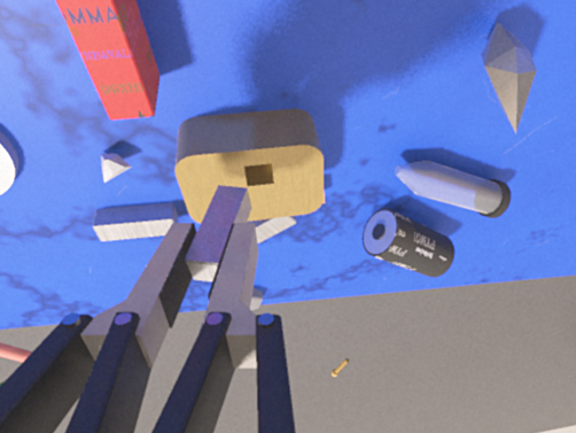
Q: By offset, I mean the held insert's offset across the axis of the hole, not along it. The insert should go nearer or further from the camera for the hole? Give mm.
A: Further, 3 mm.
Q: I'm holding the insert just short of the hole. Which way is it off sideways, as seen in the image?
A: Left.
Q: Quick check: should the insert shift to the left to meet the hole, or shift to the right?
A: It should shift to the right.
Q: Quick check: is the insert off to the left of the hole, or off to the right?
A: It's off to the left.
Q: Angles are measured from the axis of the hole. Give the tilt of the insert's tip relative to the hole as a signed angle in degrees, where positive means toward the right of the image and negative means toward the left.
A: +18°
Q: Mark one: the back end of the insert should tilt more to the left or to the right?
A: right
